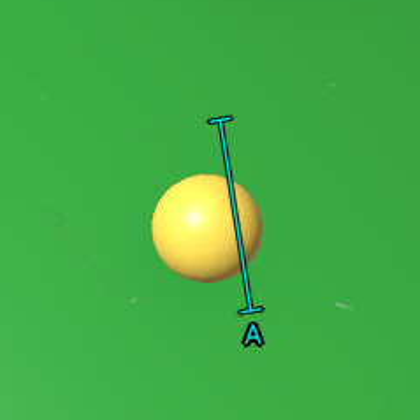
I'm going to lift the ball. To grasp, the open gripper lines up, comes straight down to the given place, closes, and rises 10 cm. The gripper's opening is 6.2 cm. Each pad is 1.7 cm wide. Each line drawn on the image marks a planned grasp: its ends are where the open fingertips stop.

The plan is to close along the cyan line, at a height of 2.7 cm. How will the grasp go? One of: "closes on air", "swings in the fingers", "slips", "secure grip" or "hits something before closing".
slips
